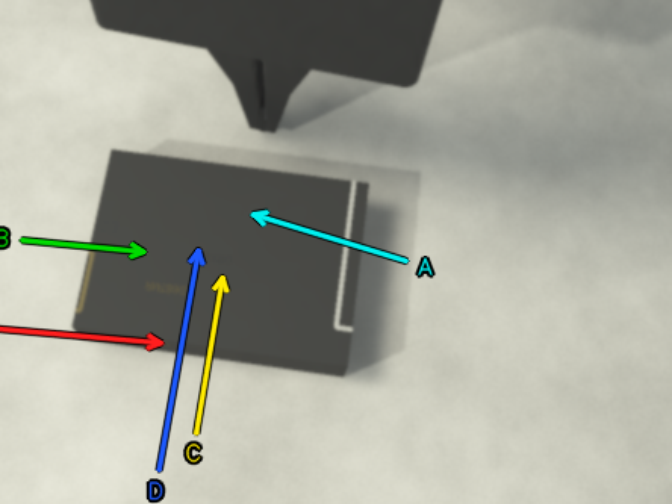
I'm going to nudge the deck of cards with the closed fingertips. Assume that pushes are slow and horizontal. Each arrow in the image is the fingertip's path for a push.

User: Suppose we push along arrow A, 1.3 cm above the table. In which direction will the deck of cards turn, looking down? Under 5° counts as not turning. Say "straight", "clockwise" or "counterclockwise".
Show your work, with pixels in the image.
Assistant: The push goes from (406, 261) to (253, 214).
In the image, it goes mostly left.
The center of mass is at (225, 261).
The push's line passes above the center of mass.
Pushing left, above the center of mass, turns it counterclockwise.
Answer: counterclockwise
